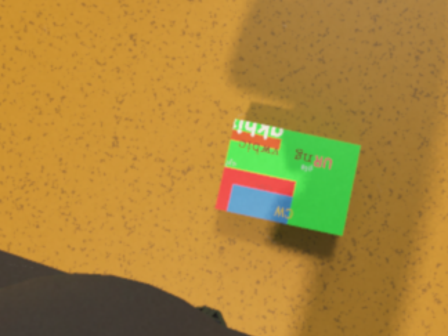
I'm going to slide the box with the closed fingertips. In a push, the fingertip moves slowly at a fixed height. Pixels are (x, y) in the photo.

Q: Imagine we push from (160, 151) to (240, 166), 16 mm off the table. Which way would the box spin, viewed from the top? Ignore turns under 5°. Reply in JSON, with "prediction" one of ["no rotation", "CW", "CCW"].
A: {"prediction": "no rotation"}
